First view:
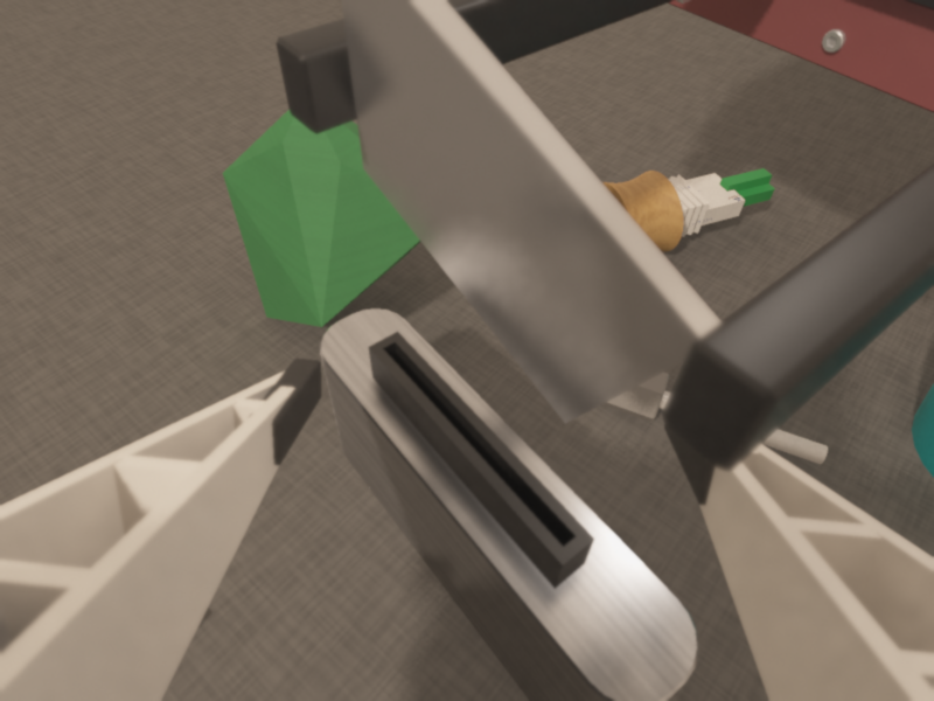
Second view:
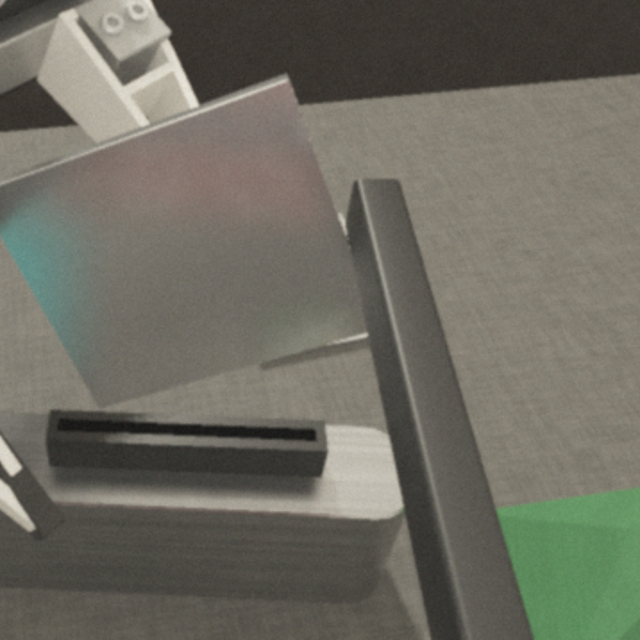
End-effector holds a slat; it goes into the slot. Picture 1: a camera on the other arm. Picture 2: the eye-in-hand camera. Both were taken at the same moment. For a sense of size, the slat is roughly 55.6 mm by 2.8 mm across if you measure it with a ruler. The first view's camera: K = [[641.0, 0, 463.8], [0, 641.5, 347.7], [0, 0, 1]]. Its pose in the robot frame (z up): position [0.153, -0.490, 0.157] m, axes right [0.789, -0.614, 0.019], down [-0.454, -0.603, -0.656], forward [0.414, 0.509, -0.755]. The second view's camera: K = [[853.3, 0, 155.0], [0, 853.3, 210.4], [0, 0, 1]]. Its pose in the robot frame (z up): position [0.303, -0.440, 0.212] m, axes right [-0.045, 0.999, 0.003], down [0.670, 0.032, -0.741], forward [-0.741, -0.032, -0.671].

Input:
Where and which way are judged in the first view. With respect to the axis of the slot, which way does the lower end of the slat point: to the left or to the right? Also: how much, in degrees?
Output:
Left, 5 degrees
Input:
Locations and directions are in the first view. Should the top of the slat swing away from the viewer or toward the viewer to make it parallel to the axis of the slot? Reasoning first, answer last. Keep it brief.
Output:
If it were straight, the slat would be seen about 46° from end-on
It's seen about 20° from end-on
Its top leans 46 - 20 = 26° toward the viewer, so its lower end points away from the viewer
So: Away
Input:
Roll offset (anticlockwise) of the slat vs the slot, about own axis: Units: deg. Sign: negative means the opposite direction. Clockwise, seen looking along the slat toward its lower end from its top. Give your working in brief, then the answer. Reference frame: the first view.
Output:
Across its lower end, its midline runs from (370, 165) to (571, 418)
Matched to the slot, that would run from (373, 163) to (568, 420)
So it's rolled about 1° anticlockwise
So: 1
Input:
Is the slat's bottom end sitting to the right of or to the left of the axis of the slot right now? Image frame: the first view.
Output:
Left
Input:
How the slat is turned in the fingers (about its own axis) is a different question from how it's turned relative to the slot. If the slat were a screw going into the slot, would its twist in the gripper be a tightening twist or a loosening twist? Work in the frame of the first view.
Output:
It would be a tightening twist of 3 degrees.
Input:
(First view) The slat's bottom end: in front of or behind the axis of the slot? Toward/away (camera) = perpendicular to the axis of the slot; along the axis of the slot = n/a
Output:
Behind
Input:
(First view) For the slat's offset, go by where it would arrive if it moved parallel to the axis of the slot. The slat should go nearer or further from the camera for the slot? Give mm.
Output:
Nearer, 9.6 mm.
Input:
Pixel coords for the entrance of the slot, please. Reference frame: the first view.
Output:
(468, 432)
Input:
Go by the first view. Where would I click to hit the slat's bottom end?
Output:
(467, 287)
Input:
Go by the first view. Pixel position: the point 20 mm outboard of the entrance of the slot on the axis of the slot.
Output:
(471, 366)
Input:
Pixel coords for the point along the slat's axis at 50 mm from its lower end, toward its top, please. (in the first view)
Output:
(515, 109)
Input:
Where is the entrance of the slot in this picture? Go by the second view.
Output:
(186, 429)
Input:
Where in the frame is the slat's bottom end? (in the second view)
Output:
(233, 366)
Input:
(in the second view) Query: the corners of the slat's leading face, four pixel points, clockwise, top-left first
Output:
(101, 399), (377, 321), (379, 330), (99, 409)
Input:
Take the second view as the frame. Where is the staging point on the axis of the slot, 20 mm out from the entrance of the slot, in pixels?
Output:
(189, 373)
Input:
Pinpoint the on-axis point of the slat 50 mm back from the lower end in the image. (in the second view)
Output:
(127, 139)
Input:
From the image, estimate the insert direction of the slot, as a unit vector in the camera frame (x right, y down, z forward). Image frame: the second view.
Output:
[0.00, 0.74, 0.67]
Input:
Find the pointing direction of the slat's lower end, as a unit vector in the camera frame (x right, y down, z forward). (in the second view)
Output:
[0.39, 0.82, 0.42]
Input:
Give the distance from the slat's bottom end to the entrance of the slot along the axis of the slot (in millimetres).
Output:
29.3 mm
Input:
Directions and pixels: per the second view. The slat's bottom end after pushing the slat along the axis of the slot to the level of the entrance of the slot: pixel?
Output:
(224, 452)
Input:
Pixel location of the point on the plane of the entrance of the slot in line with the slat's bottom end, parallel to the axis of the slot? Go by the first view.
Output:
(464, 392)
